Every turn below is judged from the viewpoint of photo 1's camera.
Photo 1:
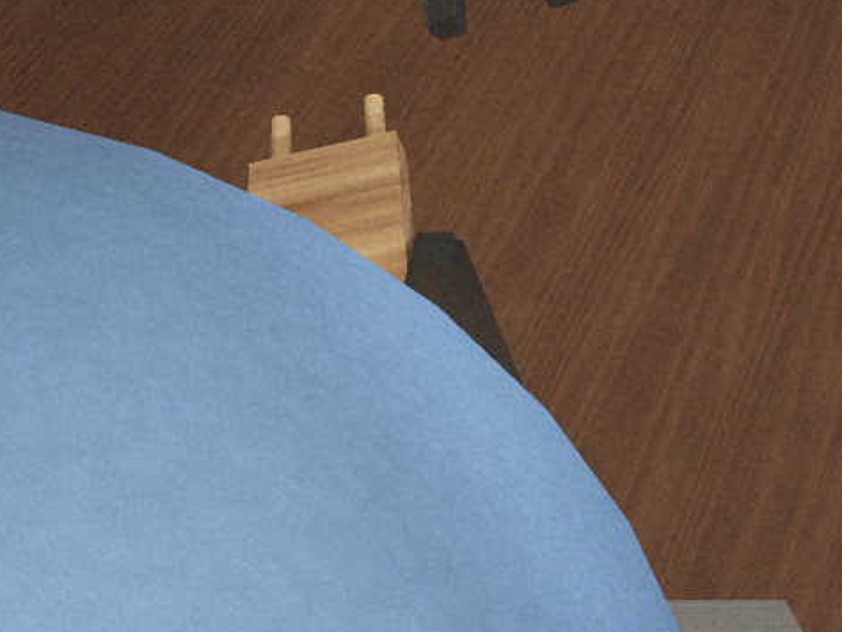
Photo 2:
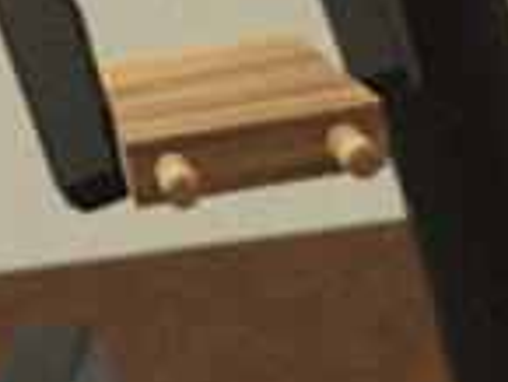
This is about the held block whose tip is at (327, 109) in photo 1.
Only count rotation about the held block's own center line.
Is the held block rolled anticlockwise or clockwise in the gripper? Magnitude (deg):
anticlockwise, 12 deg
